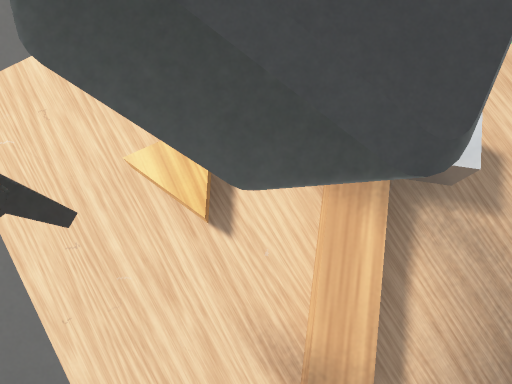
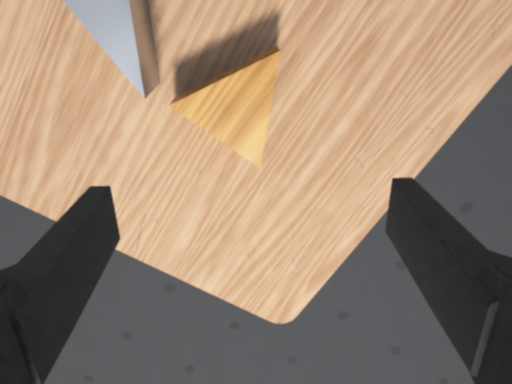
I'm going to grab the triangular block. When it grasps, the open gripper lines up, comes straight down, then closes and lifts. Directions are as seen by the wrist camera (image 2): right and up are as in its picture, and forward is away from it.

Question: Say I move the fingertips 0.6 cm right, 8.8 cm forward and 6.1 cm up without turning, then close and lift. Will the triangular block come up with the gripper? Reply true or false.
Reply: false
